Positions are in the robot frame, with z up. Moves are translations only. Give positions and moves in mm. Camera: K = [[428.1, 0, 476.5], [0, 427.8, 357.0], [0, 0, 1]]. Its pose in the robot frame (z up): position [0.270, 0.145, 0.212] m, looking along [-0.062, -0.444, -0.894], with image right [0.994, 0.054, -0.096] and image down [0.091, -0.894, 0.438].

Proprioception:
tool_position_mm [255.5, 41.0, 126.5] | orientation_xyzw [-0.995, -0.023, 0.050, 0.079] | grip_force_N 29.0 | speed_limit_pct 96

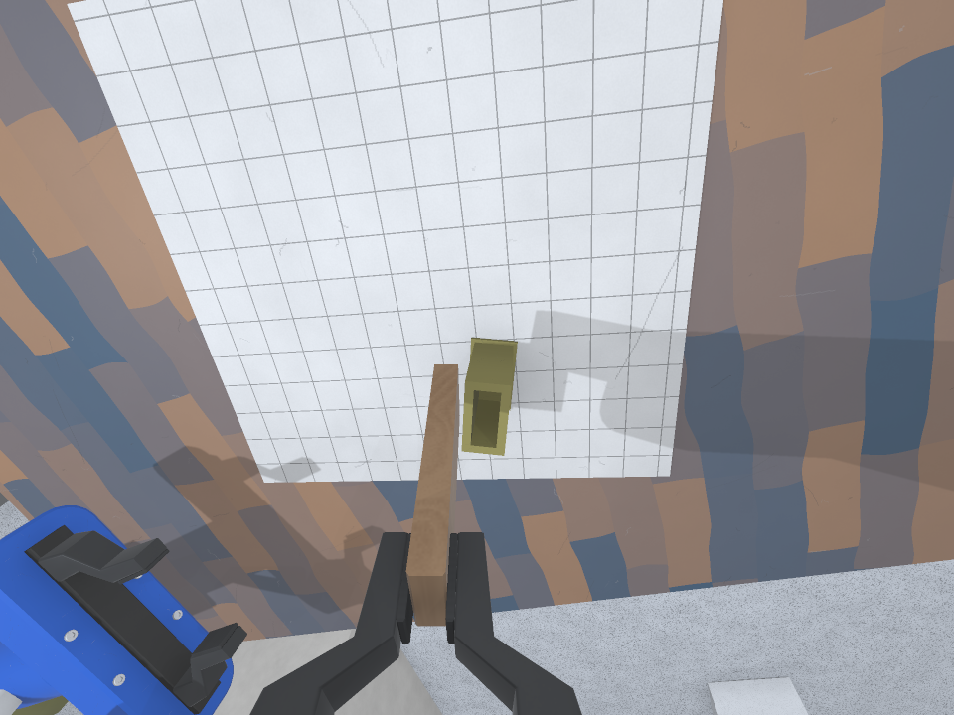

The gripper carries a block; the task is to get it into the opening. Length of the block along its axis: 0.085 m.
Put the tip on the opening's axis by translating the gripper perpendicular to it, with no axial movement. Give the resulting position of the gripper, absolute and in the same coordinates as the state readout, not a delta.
[271.7, 18.5, 126.5]
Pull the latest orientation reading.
[-0.995, -0.023, 0.050, 0.079]
